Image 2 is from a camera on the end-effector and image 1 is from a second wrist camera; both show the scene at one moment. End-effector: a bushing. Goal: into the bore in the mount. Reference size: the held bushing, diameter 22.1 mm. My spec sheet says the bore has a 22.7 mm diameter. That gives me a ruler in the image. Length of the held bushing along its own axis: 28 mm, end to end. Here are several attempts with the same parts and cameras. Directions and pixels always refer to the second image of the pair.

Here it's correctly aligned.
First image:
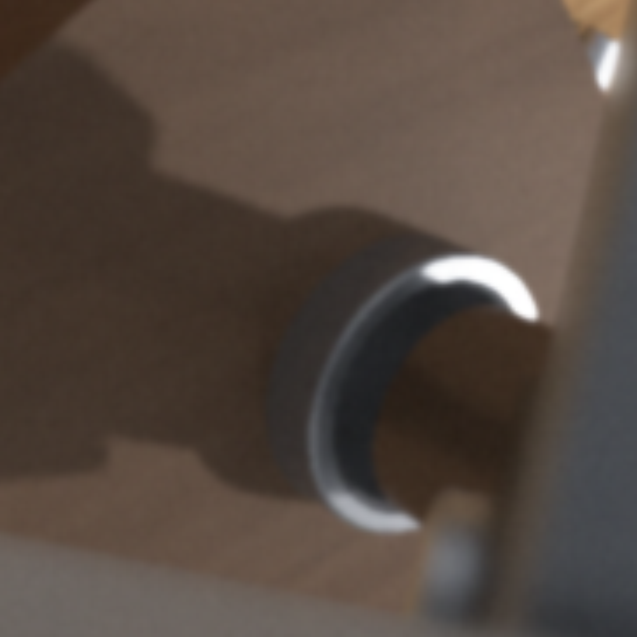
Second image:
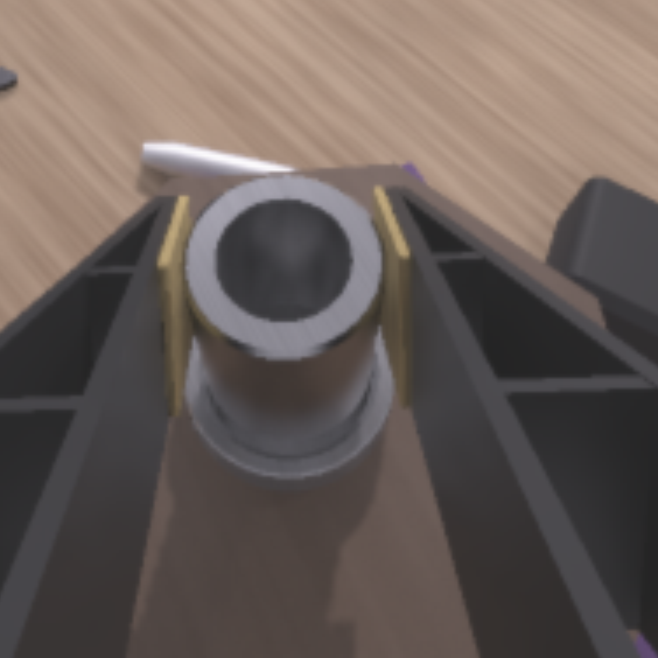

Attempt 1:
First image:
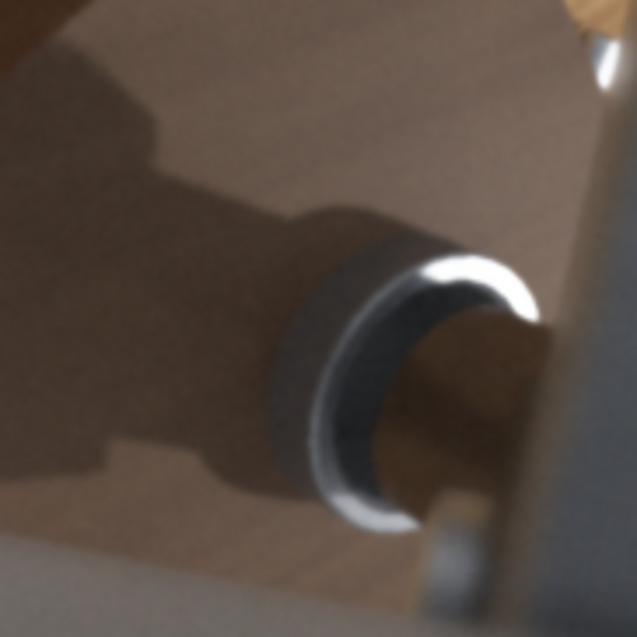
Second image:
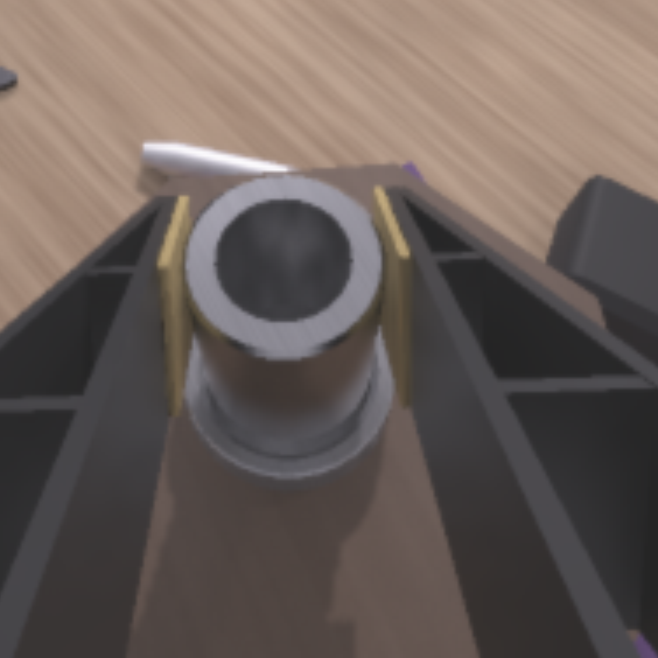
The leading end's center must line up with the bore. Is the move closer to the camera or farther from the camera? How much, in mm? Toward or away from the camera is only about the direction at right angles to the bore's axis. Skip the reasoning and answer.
0.0 mm
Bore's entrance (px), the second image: (287, 367)
